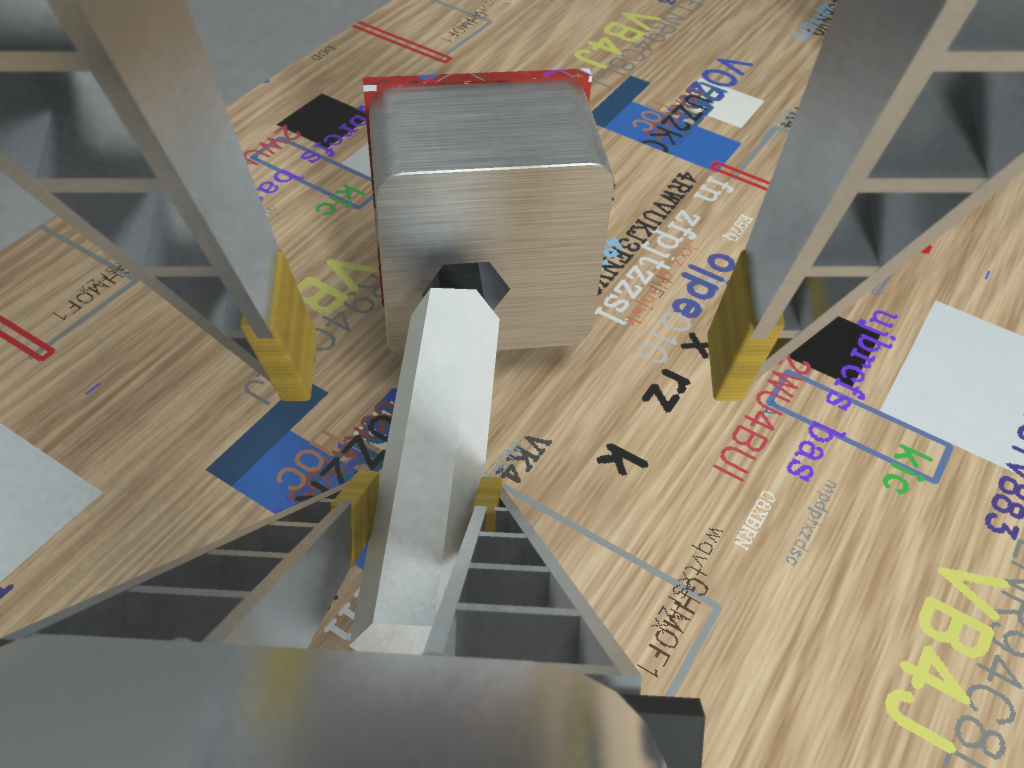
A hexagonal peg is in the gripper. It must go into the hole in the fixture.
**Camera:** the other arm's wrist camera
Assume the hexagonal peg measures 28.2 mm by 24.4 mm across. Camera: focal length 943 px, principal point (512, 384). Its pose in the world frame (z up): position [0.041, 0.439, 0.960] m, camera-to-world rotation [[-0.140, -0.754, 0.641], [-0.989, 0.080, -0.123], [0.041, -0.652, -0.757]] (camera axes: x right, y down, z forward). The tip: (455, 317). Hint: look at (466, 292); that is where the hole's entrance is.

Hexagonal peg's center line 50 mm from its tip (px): (437, 440)
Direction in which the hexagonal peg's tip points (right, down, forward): [0.06, -0.75, 0.66]
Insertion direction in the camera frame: [-0.14, -0.75, 0.64]
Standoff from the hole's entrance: 12.2 mm
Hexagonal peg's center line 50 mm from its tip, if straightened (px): (473, 442)
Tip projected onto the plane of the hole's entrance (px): (451, 290)

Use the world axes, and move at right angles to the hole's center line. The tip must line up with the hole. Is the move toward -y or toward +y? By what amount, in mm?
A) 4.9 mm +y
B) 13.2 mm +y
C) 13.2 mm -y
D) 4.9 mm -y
D

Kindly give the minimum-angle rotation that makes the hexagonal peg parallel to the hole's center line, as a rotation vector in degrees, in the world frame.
[0, -1, 12]

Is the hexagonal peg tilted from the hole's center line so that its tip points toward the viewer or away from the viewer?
Away

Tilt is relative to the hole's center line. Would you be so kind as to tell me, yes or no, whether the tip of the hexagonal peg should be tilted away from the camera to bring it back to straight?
No

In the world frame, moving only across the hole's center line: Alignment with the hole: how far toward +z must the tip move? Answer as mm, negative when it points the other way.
-1.1

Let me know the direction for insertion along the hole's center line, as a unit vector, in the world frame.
[1.00, 0.00, 0.00]

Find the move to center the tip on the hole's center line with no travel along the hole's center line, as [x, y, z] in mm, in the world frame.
[0.0, -4.9, -1.1]

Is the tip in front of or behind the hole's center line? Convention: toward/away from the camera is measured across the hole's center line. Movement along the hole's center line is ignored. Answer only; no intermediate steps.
In front
